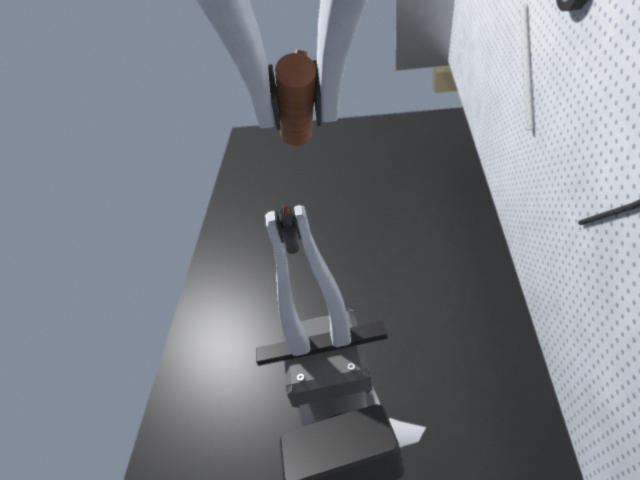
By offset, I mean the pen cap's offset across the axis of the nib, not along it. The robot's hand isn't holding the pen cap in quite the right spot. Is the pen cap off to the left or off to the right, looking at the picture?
It's off to the right.
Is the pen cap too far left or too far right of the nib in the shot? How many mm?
Right, 7.2 mm
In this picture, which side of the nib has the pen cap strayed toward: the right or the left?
It has strayed toward the right.
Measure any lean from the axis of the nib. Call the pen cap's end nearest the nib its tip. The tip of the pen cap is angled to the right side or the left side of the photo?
It is angled to the left side.
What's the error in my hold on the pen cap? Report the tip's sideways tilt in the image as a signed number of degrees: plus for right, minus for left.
-2°
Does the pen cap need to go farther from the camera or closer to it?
Closer to the camera, by 2.0 mm.
